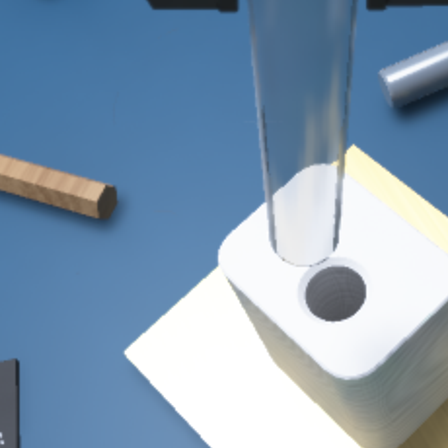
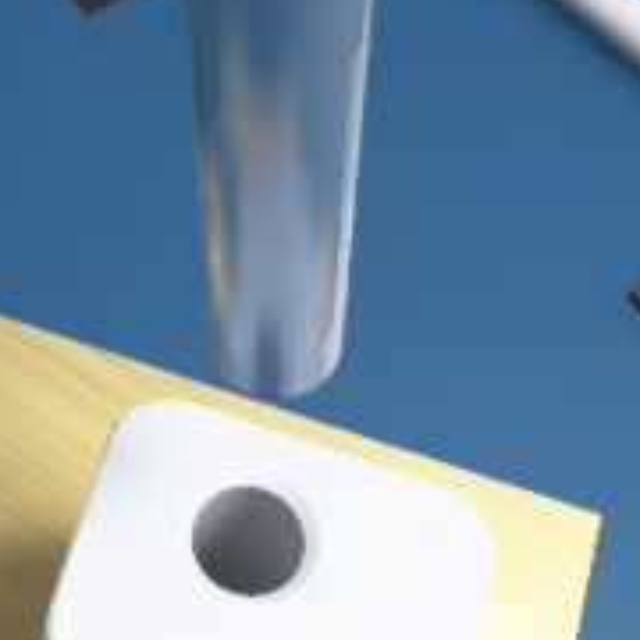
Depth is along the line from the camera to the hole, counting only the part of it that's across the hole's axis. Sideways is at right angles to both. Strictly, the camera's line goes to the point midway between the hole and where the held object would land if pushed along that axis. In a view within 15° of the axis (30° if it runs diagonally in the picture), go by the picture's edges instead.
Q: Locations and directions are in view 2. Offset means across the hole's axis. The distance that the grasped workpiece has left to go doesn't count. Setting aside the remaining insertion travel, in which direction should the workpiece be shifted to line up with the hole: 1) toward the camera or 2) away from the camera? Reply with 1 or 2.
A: 1
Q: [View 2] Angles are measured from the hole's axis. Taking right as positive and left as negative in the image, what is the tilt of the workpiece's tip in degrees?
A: 10°
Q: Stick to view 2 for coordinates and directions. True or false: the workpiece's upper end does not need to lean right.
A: false
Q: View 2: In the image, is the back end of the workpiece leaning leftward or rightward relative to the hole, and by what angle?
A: Leftward, 10°
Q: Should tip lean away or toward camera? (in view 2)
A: toward
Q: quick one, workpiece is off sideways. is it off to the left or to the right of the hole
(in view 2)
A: to the left
